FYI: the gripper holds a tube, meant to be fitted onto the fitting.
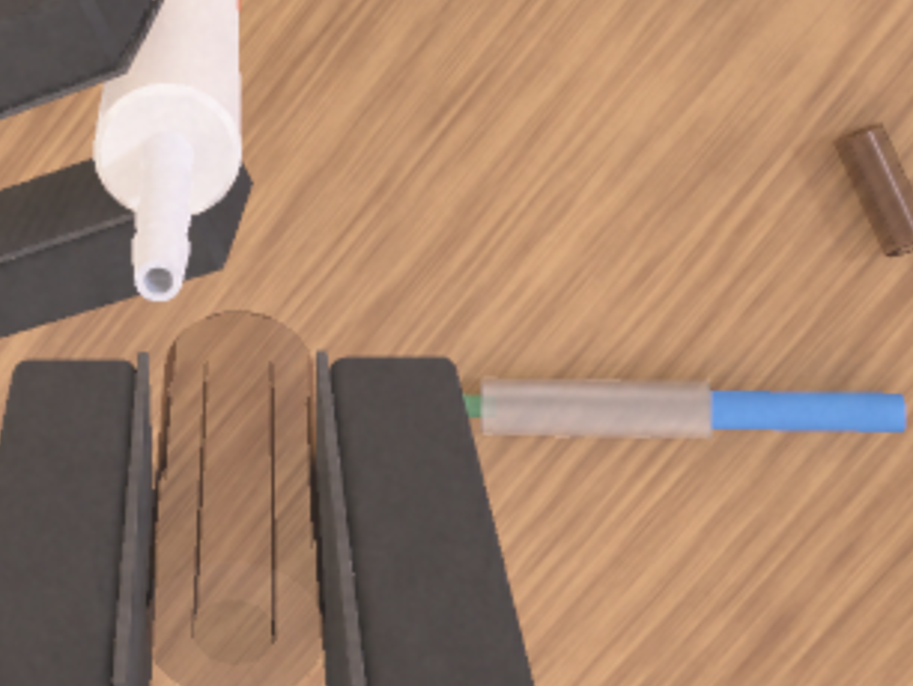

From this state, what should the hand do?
Swing the tube's tail end 4° toward the camera, pivoting on its leading end. Move the tube 6 mm left and 2 mm toward the camera. Then slide it straight on.
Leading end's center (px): (238, 371)
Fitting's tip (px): (158, 280)
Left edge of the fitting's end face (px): (135, 280)
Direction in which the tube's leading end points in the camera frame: [0.09, -0.46, 0.88]
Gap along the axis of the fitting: 8 mm
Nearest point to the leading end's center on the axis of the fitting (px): (154, 337)
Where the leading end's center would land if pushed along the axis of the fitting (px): (237, 313)
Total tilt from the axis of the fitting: 5°
